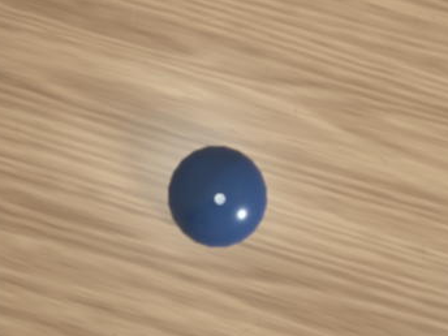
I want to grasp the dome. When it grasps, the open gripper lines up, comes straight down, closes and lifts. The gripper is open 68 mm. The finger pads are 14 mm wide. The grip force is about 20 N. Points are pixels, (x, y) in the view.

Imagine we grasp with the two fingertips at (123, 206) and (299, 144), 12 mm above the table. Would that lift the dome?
No
